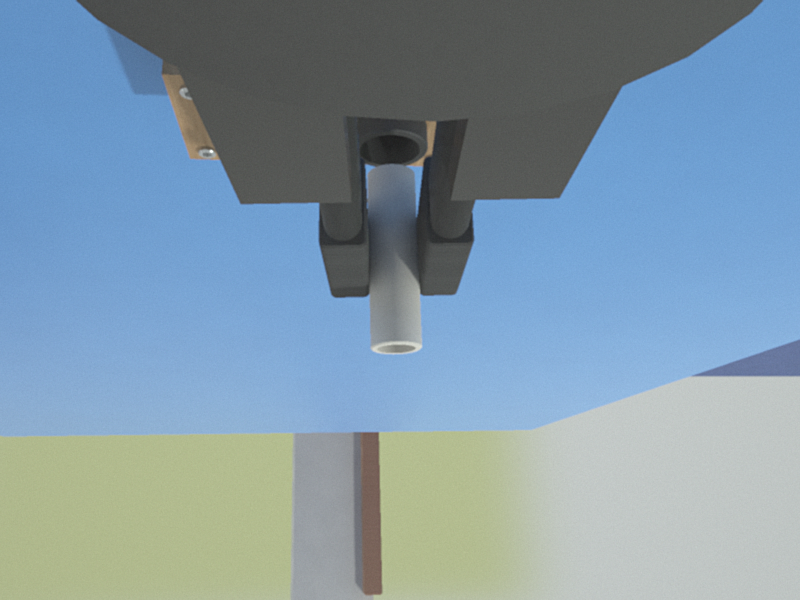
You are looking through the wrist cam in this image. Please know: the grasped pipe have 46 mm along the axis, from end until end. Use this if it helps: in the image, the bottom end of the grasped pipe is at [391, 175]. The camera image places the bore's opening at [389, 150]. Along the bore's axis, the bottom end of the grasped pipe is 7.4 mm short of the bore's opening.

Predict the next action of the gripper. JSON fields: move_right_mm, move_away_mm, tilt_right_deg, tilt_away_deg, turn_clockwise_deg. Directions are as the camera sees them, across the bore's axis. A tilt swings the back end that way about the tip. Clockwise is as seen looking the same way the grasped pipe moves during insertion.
{"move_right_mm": -0.1, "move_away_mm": 0.3, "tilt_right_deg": 0, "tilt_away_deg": 0, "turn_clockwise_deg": 0}
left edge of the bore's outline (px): [359, 151]
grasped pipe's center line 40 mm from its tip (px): [395, 324]
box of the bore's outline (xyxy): [359, 134, 420, 165]
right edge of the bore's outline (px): [420, 149]
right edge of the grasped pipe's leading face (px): [414, 175]
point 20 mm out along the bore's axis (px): [391, 220]
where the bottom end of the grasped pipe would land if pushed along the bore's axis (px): [390, 150]
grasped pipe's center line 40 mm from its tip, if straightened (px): [395, 324]
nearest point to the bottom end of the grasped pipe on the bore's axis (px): [390, 176]
